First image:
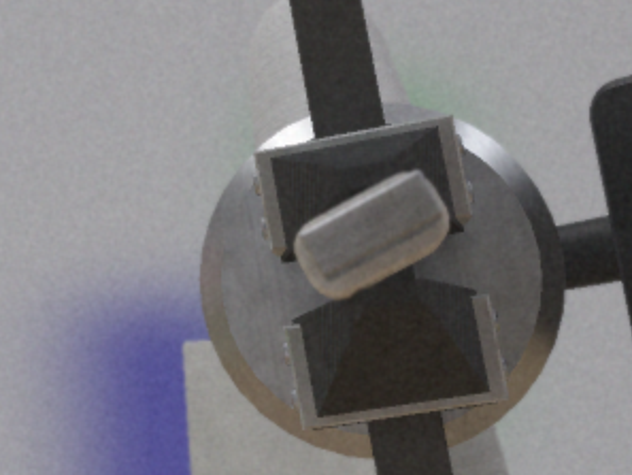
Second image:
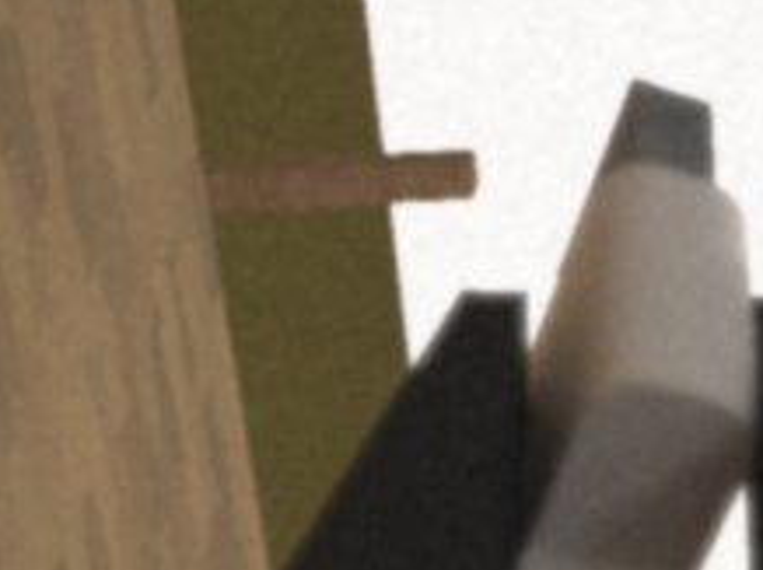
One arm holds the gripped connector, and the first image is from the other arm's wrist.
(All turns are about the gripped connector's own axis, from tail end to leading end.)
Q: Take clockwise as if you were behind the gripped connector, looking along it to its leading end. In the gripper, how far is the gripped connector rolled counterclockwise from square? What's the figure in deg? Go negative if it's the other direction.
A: -19
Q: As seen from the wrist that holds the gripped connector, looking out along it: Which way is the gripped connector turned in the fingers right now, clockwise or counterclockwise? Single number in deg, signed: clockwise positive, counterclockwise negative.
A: 19
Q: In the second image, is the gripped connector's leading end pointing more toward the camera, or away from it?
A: Away
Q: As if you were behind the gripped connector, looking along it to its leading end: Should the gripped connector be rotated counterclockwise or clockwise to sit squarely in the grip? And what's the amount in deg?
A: 19° counterclockwise
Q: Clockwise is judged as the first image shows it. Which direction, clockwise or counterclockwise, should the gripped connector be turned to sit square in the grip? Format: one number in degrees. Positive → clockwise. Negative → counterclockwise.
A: 19
